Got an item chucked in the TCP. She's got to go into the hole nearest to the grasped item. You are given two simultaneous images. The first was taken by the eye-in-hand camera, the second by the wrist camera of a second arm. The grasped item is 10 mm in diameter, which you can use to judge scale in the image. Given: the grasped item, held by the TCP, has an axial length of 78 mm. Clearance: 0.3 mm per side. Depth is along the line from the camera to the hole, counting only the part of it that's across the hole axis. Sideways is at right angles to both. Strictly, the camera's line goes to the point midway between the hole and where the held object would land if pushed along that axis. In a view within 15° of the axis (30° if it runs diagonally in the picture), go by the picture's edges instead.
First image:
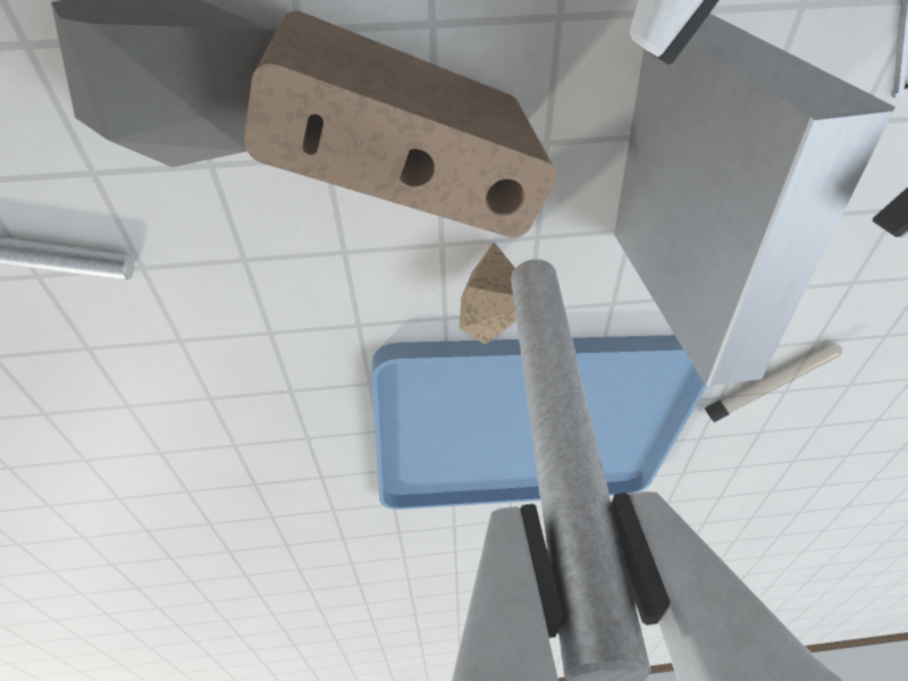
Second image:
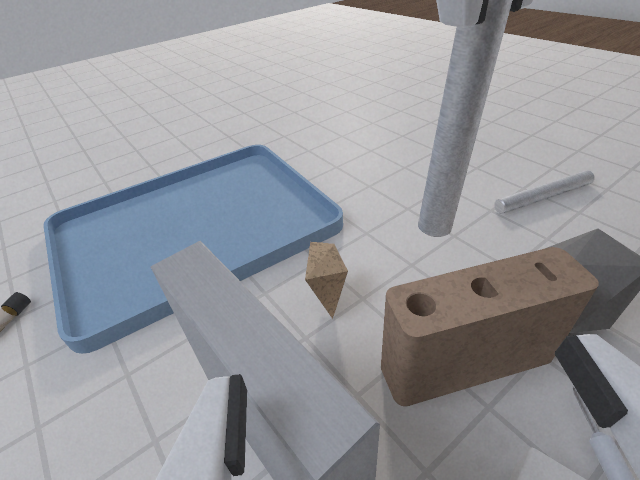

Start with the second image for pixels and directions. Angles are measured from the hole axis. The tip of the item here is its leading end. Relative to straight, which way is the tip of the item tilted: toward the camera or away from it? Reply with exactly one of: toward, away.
toward

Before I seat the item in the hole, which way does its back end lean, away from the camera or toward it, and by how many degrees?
Away from the camera, by 5 degrees.

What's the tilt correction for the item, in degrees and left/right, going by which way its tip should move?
3° right

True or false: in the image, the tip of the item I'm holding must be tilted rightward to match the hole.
True

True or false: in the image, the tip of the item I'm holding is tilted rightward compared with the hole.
False
